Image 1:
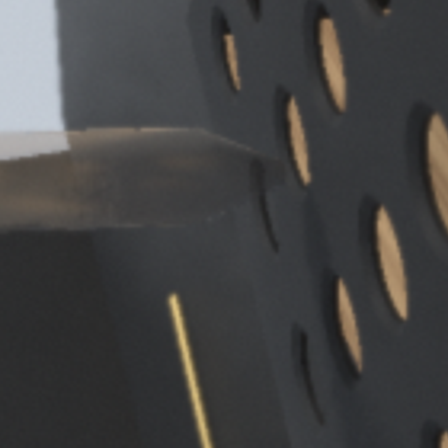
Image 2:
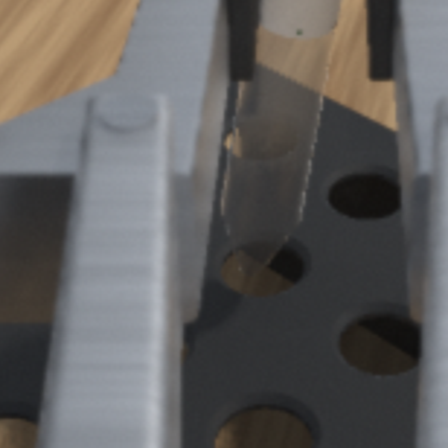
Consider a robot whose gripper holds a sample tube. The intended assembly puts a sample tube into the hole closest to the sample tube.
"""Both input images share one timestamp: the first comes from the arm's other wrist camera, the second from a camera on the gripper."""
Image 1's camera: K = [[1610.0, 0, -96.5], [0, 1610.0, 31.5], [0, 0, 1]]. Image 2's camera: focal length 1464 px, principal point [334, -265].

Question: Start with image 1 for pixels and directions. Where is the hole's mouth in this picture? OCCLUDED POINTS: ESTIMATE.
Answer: [290, 143]

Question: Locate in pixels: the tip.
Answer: [281, 172]

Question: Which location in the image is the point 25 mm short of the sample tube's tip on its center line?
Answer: [54, 180]

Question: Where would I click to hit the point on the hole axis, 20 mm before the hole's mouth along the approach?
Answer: [110, 170]

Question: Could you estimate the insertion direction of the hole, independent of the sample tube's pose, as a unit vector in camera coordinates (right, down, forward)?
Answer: [0.99, -0.15, 0.01]

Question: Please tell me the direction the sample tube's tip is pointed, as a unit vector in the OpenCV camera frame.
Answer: [0.99, -0.02, 0.11]

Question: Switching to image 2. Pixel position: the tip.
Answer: [250, 269]

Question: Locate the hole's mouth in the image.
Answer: [262, 262]

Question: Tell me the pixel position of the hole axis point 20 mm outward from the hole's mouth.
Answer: [260, 133]

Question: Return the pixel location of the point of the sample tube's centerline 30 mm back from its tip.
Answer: [284, 76]

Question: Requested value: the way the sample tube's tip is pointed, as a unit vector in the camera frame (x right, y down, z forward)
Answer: [-0.16, 0.92, 0.36]

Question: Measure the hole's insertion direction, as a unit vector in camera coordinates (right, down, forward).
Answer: [0.00, 0.95, 0.32]

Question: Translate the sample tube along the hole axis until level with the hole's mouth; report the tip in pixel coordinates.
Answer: [251, 283]

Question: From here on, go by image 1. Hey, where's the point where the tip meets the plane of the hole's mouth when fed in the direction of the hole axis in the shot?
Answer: [301, 169]

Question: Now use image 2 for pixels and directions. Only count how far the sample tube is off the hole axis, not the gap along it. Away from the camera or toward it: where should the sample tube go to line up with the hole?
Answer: Away from it

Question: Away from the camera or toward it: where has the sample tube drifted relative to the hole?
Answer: Toward it

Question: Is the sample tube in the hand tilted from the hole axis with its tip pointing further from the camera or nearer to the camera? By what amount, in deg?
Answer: Further, 3°

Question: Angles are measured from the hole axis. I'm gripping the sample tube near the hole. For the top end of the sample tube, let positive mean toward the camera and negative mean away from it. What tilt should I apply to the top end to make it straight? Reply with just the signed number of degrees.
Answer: -3

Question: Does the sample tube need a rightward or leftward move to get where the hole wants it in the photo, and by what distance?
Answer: Rightward, 1.6 mm
